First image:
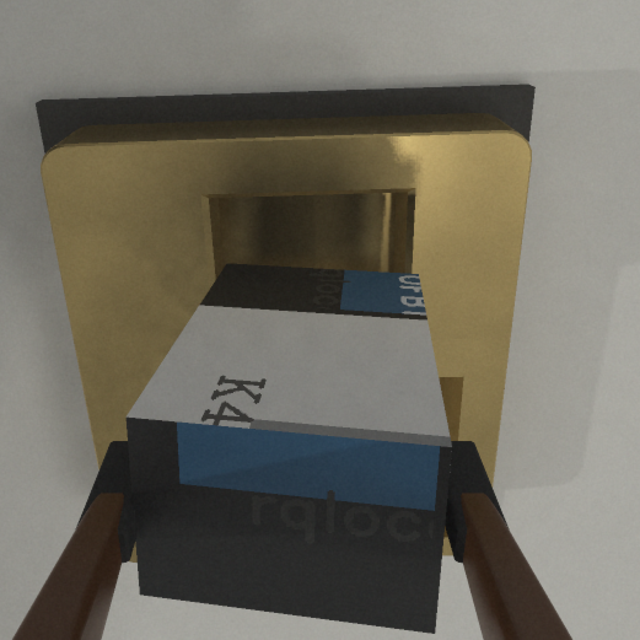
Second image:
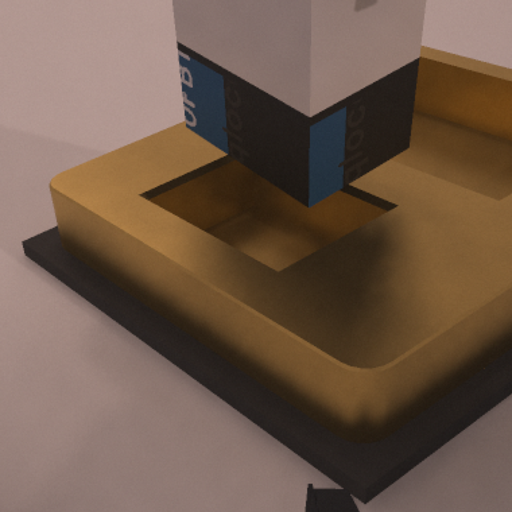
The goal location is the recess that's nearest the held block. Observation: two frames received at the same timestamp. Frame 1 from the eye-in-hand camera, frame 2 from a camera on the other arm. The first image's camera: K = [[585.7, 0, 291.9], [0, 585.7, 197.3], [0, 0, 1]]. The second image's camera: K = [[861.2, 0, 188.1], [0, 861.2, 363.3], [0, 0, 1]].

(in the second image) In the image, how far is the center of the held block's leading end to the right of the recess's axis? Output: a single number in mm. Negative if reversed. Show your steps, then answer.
Leading end at [293, 137], recess at [263, 200]
Gap along the axis ≈ 14.7 mm
Pushed straight in, it lands at [294, 180]
Its miss has a component of 31.7 px to the right
Scale that way ≈ 3.18 px/mm
Offset = 31.7 / 3.18 = 10.0 mm
Answer: 10.0

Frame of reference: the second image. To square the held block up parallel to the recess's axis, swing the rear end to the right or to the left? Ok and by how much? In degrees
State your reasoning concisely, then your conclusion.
Leading end at [293, 137]
30 mm back along its center line: [293, 47]
If it were straight, that would be at [292, 39]
The difference has a component of 1.1 px to the right
At about 3.52 px/mm, that's 1.1 / 3.52 = 0.3 mm
Its rear end leans asin(0.3 / 30) = 1° that way, so its leading end points to the left
Answer: Left, 1°

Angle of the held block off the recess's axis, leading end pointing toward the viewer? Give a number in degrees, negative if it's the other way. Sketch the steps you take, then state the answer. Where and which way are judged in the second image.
If it were straight, the held block would be seen about 65° from end-on
It's seen about 56° from end-on
Its rear end leans 65 - 56 = 9° toward the viewer, so its leading end points away from the viewer
Answer: -9

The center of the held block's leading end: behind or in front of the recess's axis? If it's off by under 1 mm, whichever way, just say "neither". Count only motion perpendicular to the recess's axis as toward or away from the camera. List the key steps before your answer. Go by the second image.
The second image: leading end at [293, 137], recess at [263, 200]
The first image: leading end at [319, 330], recess at [309, 263]
Let g be the gap along the axis, d the offset away from the second image's camera, and s the offset to the right in the second image
s ≈ 10.0 mm
In the second image it looks 18.6 mm out along the axis: 0.88 g + 0.48 d - 0.01 s = 18.6
In the first image it looks 1.7 mm across the axis (right is positive): 0.72 d - 0.7 s = 1.7
Solving: g = 14.7 mm, d = 12.1 mm
Answer: Behind

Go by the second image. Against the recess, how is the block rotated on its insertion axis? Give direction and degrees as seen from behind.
Clockwise 2°

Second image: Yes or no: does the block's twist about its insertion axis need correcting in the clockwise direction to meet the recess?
No
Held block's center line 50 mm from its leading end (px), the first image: [300, 435]
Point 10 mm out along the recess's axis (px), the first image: [310, 278]
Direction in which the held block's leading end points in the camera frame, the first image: [0.13, -0.26, 0.96]
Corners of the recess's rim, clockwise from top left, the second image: [146, 194], [251, 147], [389, 205], [278, 266]
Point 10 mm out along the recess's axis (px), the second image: [262, 170]
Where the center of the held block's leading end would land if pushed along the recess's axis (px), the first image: [317, 305]

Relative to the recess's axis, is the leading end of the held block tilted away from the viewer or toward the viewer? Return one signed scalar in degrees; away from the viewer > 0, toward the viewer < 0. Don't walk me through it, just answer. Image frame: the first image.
6

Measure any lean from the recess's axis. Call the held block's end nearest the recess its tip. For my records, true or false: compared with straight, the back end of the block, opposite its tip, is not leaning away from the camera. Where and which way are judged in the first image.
True
